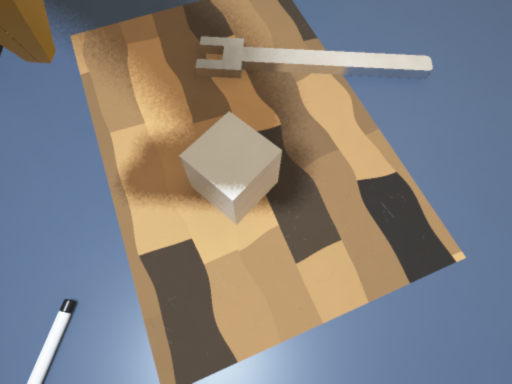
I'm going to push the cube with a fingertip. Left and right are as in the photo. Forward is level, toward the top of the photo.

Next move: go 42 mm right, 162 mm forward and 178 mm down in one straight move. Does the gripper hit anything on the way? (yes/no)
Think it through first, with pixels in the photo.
Path of the gripper's tip: [42, 58] to [229, 75]
Height above the table: 199 mm to 21 mm
Nothing is in the way.
Answer: no
